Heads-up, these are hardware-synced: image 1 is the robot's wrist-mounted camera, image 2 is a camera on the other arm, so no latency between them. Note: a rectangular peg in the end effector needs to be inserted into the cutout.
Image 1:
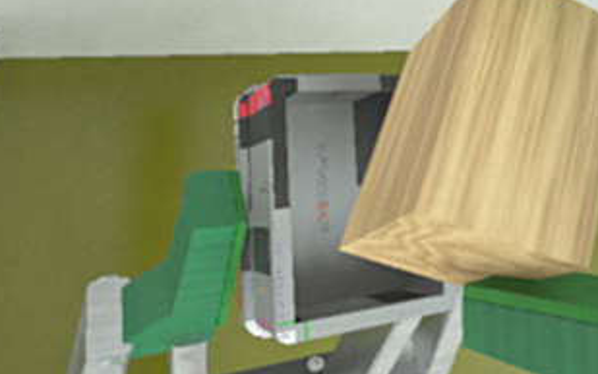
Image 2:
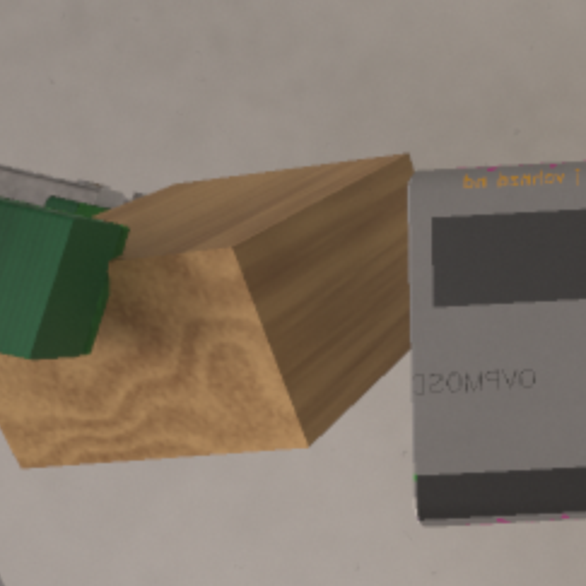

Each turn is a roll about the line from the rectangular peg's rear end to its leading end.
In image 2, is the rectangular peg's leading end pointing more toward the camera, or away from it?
toward
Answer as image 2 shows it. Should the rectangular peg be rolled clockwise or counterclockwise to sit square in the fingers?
clockwise
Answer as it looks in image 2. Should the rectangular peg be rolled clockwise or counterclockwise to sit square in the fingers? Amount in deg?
24° clockwise
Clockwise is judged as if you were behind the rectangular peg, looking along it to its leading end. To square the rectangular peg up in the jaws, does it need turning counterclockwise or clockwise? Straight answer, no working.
counterclockwise
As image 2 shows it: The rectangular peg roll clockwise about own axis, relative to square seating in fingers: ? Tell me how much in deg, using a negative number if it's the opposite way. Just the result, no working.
-24
